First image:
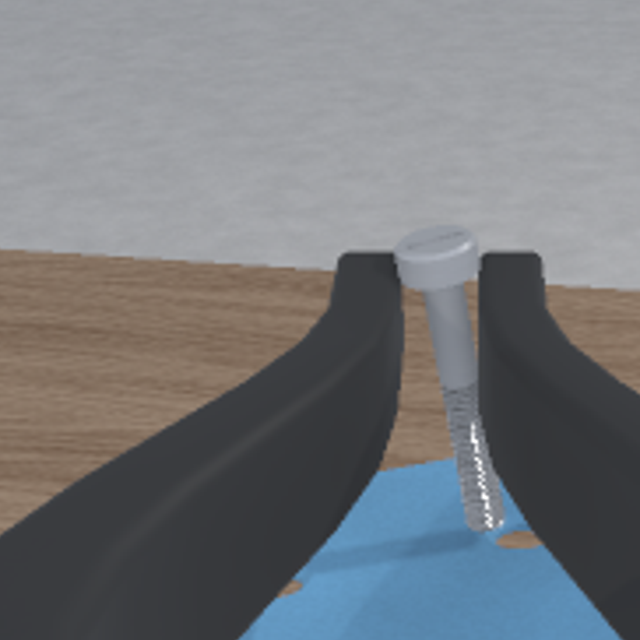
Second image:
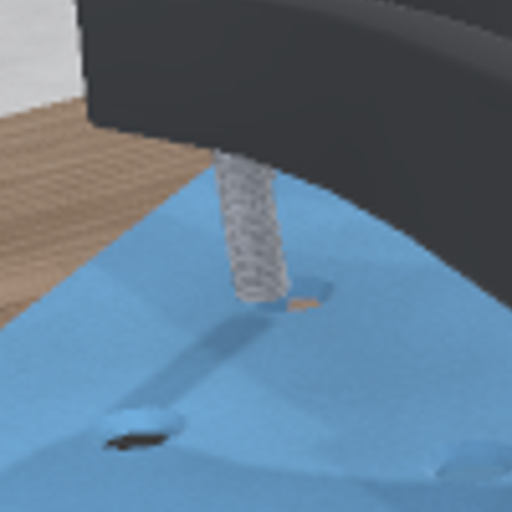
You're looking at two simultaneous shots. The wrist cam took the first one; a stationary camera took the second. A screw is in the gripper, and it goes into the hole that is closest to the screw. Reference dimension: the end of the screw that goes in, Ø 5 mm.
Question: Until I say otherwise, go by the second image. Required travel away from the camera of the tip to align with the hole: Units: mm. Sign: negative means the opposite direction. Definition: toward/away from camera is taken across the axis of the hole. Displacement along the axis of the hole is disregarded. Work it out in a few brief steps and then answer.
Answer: The second image: tip at (262, 291), hole at (289, 293)
The first image: tip at (486, 521), hole at (520, 531)
Let g be the gap along the axis, d the offset away from the second image's camera, and s the offset to the right in the second image
s ≈ -2.4 mm
In the second image it looks 0.4 mm out along the axis: 0.92 g + 0.38 d = 0.4
In the first image it looks -4.1 mm across the axis (right is positive): 0.73 d + 0.68 s = -4.1
Solving: g = 1.8 mm, d = -3.4 mm
Answer: 3.4
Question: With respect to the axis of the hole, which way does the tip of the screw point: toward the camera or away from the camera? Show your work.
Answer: If it were straight, the screw would be seen about 67° from end-on
It's seen about 62° from end-on
Its top leans 67 - 62 = 5° toward the camera, so its tip points away from the camera
Answer: away
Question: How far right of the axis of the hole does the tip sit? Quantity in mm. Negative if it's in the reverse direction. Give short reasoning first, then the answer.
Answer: Tip at (262, 291), hole at (289, 293)
Gap along the axis ≈ 1.9 mm
Pushed straight in, it lands at (264, 309)
Its miss has a component of 26.8 px left
Scale that way ≈ 11.08 px/mm
Offset = 26.8 / 11.08 = 2.4 mm
Answer: -2.4
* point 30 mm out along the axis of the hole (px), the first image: (509, 309)
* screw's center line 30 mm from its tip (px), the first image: (446, 304)
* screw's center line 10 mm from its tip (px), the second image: (246, 197)
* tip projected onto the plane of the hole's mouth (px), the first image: (487, 535)
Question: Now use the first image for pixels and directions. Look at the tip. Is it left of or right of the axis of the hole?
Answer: left
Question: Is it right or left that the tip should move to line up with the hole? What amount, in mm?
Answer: right, 4.1 mm
